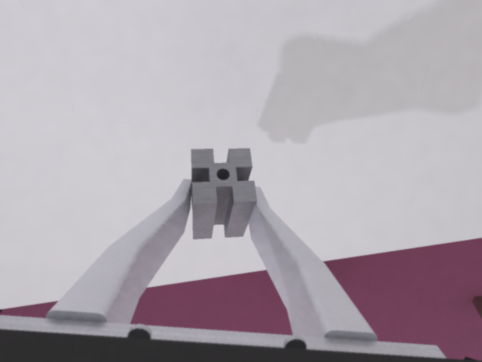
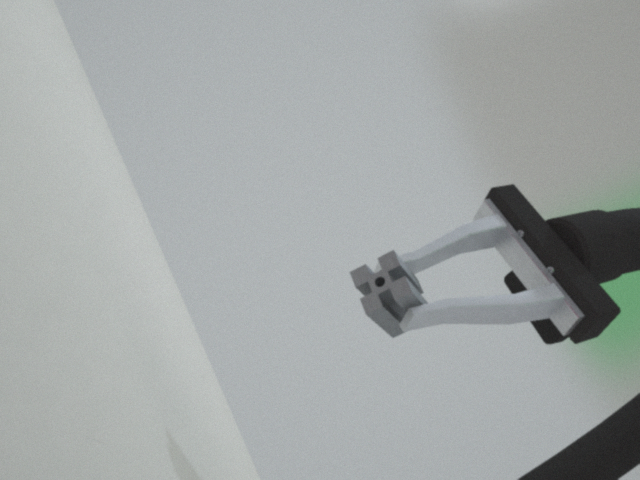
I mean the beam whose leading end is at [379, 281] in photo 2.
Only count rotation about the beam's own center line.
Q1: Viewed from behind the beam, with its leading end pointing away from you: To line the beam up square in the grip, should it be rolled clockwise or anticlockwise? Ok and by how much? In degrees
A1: Clockwise, 8.9°
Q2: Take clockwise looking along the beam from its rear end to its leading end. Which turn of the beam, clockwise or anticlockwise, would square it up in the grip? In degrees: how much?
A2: Clockwise, 8.9°
